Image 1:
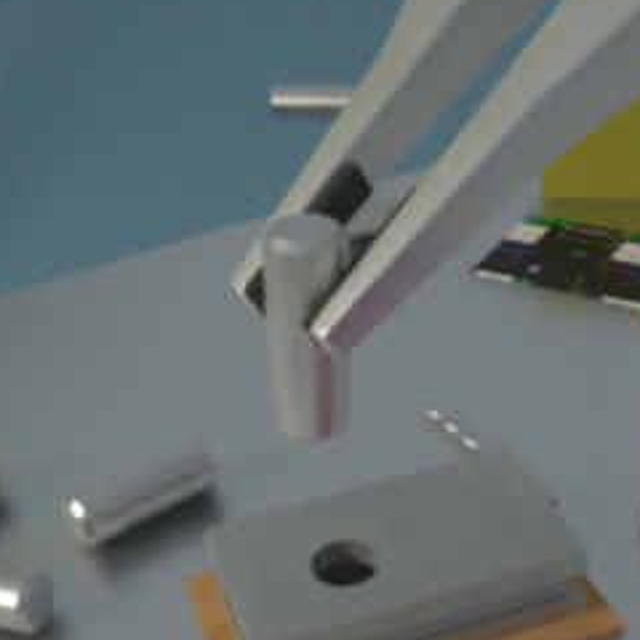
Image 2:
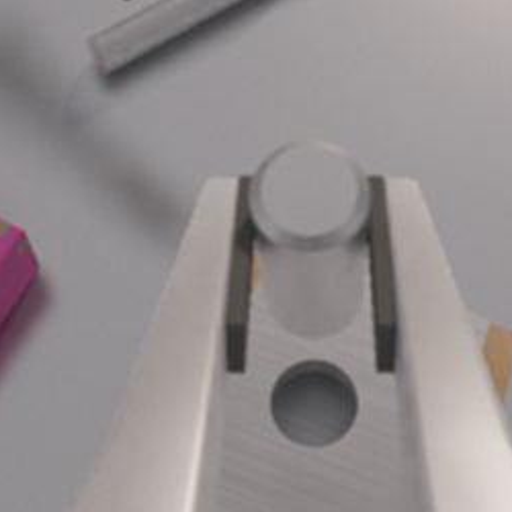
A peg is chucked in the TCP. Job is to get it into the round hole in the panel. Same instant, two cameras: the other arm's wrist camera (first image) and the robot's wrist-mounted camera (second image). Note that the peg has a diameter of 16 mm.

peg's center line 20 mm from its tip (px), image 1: (308, 337)
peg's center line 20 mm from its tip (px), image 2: (312, 249)
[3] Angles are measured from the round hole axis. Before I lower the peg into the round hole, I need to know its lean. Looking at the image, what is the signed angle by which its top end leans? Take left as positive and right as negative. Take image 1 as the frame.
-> -4°
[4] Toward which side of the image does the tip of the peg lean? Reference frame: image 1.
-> Left
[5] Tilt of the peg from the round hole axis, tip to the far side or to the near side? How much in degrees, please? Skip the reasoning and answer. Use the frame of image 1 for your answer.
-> 1° to the near side
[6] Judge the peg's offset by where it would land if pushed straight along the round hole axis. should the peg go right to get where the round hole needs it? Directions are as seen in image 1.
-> yes
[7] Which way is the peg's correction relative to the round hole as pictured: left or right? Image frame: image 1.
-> Right
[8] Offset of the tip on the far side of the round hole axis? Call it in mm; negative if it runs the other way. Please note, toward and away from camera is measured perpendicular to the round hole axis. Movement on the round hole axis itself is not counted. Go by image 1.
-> -3
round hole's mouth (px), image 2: (314, 402)
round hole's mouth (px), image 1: (345, 562)
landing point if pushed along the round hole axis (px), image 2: (313, 377)
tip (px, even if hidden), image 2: (314, 292)
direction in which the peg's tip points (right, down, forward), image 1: [-0.01, 0.76, 0.65]
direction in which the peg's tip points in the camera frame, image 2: [0.02, 0.50, 0.87]
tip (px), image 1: (312, 424)
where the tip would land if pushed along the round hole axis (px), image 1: (329, 572)
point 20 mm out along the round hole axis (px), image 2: (314, 366)
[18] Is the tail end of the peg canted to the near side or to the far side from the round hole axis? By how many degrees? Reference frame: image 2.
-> 4° to the near side
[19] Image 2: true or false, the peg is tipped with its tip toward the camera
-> false
